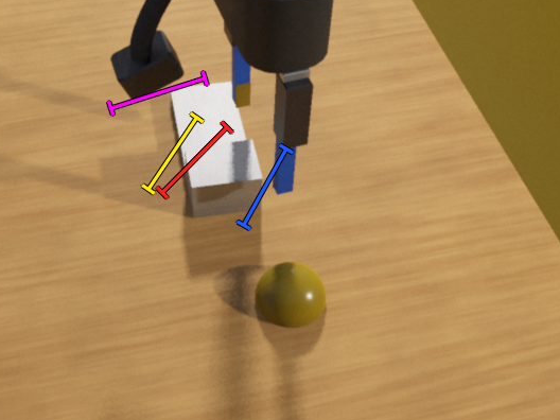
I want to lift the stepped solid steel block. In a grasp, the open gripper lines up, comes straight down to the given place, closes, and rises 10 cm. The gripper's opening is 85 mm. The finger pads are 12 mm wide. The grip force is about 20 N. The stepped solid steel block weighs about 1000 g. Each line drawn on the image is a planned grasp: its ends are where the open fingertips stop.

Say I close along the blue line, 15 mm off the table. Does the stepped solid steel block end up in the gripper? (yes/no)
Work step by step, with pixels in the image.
Open fingertips: [243, 225] and [286, 148]
Way in: clear.
The fingers overlap it by 20 mm from their tips.
They meet a corner or a slope.
That's too steep for friction to hold.
Answer: no
